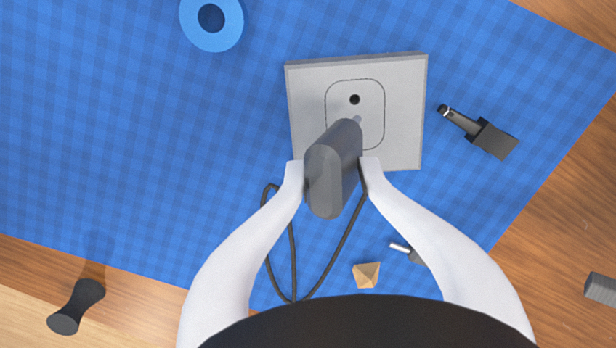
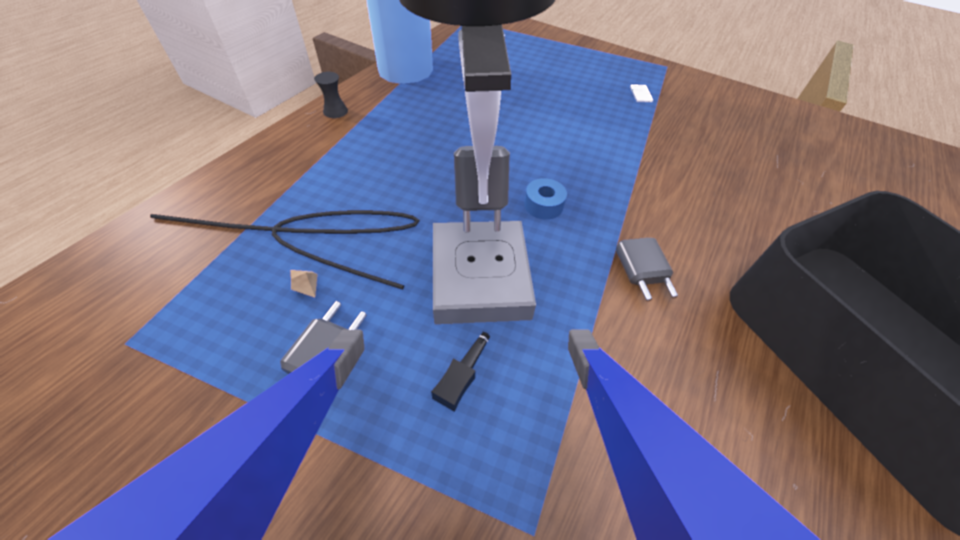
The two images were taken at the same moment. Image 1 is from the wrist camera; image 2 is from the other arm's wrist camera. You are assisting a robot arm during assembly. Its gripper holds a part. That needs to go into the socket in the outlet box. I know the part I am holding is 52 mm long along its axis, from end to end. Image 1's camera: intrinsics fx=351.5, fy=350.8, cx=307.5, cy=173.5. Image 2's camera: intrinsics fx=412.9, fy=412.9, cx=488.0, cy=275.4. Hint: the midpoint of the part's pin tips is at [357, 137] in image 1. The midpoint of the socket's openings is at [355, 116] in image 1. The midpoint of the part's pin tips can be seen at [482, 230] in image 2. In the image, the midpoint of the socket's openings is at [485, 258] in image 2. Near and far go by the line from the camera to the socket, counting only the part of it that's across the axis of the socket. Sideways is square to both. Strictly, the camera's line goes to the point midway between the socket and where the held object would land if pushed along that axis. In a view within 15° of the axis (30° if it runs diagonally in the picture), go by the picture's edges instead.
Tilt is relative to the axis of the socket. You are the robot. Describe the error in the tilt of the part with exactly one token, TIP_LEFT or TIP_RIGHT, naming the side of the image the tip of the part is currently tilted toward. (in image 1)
TIP_RIGHT
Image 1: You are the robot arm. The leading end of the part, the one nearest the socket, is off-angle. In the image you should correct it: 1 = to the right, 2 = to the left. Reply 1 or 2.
2
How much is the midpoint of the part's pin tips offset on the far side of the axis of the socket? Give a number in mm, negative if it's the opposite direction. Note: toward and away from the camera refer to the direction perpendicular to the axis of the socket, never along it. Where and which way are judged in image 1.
+2.4
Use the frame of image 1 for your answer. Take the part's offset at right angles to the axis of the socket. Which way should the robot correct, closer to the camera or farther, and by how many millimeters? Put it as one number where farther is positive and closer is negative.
-2.4 mm
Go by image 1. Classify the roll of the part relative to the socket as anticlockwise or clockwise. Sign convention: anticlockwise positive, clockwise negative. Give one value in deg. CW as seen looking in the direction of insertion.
-1
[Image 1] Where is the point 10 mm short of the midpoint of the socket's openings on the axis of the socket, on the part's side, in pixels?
[357, 122]
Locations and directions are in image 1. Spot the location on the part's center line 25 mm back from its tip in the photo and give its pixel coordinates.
[342, 158]
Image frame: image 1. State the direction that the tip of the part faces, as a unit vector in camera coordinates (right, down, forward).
[0.38, -0.44, 0.82]
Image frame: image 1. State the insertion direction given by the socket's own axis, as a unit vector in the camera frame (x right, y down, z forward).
[0.02, -0.43, 0.90]
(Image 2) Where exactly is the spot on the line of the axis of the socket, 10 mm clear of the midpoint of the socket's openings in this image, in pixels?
[485, 248]
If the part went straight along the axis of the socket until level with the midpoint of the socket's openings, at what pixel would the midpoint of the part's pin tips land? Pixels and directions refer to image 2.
[480, 257]
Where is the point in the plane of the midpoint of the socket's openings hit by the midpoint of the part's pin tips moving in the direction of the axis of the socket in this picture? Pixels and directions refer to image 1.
[352, 122]
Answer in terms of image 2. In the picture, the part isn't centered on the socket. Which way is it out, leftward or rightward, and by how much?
Leftward, 3.1 mm
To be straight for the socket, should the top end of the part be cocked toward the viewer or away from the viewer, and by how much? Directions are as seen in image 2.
Toward the viewer, 21°
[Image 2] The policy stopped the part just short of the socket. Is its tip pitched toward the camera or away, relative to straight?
Its tip is pitched toward the camera.
